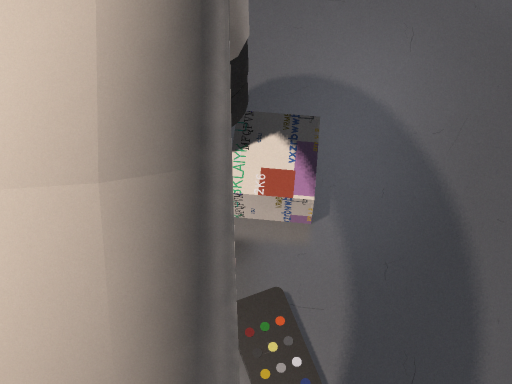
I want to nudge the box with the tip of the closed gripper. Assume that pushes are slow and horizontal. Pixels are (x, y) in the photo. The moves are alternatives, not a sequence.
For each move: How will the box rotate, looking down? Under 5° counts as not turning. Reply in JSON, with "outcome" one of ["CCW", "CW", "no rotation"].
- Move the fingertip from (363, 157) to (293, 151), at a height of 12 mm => {"outcome": "CCW"}
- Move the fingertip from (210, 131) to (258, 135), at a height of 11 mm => {"outcome": "CW"}
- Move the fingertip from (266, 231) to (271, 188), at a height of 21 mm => {"outcome": "no rotation"}
